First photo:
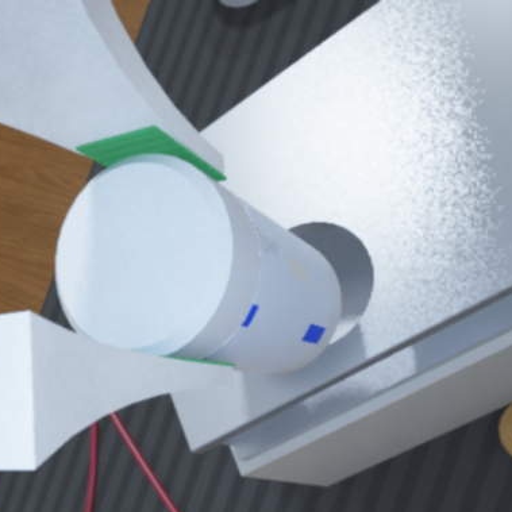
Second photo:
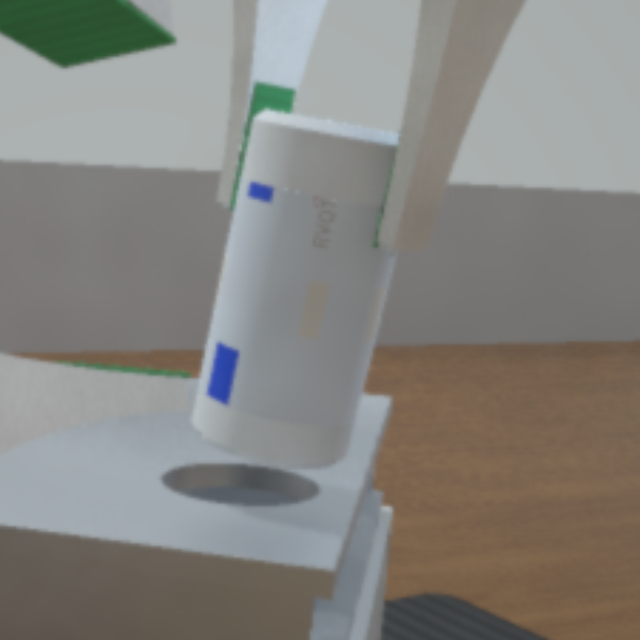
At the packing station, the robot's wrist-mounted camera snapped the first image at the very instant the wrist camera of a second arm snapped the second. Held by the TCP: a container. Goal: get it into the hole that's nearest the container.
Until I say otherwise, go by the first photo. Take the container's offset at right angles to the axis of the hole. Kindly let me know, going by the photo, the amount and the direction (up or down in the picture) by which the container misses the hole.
Down, 9 mm
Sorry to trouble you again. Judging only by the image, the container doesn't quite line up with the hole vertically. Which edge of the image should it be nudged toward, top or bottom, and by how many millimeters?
Top, 9 mm
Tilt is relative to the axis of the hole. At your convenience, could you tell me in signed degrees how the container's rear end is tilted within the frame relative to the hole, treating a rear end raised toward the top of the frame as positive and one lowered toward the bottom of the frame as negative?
-9°
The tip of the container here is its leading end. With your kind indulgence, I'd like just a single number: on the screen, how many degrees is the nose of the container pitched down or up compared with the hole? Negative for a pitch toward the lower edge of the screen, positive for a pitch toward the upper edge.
+9°
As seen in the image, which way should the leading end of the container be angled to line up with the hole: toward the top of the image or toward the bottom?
bottom
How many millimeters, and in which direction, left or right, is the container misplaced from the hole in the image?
4 mm, left
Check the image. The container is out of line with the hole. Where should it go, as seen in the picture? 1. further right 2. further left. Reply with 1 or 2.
1
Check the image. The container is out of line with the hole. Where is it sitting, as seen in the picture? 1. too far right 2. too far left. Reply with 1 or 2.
2
